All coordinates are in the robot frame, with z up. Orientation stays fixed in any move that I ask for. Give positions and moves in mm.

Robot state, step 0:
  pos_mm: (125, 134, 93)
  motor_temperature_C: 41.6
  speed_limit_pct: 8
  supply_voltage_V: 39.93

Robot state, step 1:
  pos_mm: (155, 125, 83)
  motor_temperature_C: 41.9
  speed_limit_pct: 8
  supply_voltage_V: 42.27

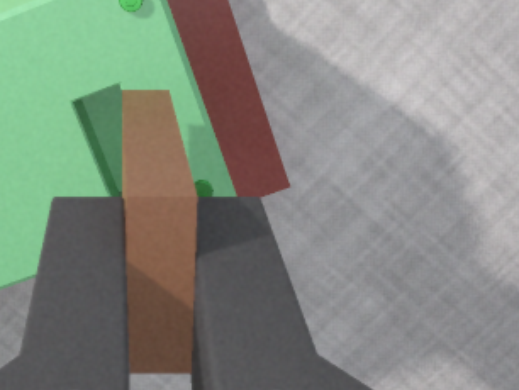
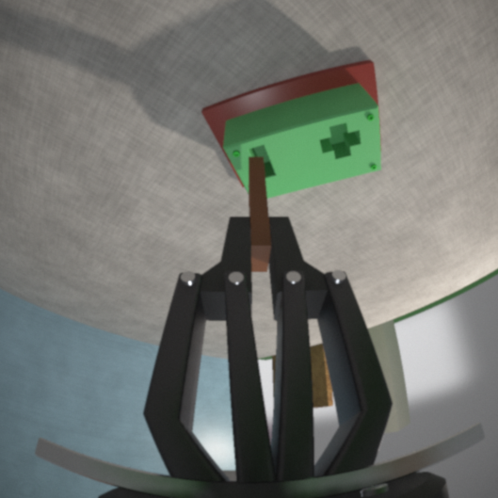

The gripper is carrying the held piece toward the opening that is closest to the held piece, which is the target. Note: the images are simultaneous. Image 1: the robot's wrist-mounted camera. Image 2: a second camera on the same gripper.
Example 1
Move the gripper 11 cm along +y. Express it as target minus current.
(0, 110, 0)
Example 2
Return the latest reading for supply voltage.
42.27 V
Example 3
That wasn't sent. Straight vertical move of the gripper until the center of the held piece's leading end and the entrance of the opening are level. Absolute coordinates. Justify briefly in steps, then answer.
Now at (155, 125, 83)
Move by (0, 0, -6)
x: 155 + 0 = 155
y: 125 + 0 = 125
z: 83 - 6 = 77
So: (155, 125, 77)
